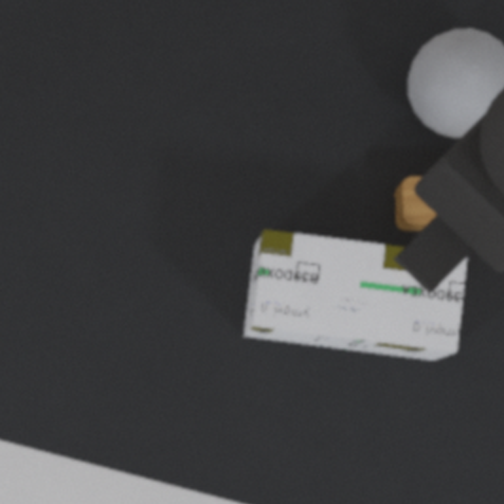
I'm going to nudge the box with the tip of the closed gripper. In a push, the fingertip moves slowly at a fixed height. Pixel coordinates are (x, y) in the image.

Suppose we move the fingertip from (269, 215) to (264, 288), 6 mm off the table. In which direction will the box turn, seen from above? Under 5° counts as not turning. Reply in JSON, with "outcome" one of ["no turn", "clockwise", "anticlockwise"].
{"outcome": "anticlockwise"}
